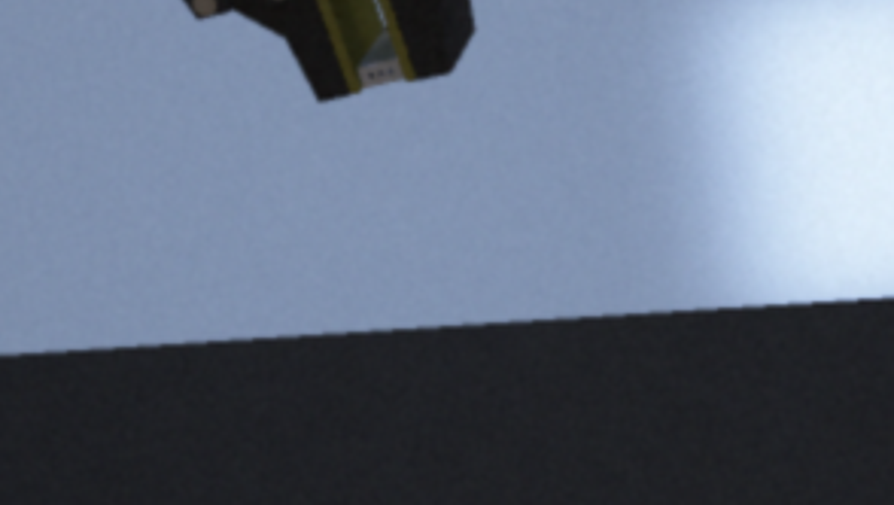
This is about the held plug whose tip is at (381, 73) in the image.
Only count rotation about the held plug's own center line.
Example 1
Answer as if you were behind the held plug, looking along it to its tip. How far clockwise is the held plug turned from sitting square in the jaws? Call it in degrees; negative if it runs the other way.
0
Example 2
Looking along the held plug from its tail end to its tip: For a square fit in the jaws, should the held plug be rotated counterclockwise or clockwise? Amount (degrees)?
0°
